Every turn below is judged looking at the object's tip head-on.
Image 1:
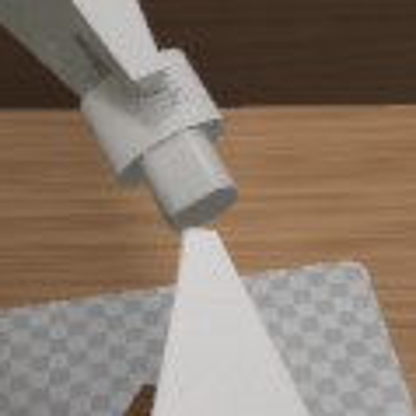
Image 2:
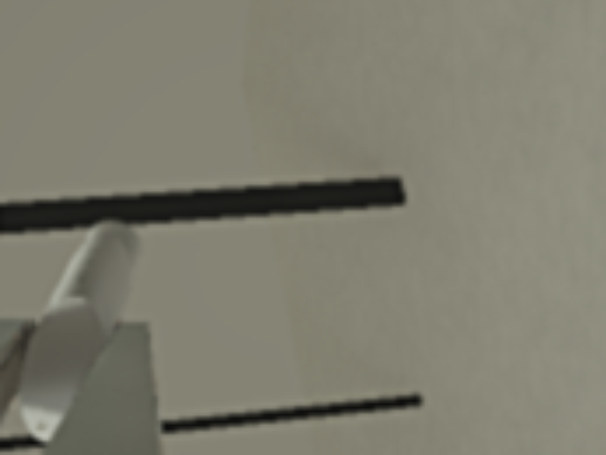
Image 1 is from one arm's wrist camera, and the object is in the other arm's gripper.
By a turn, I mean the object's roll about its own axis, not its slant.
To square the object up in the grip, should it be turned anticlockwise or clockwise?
Clockwise
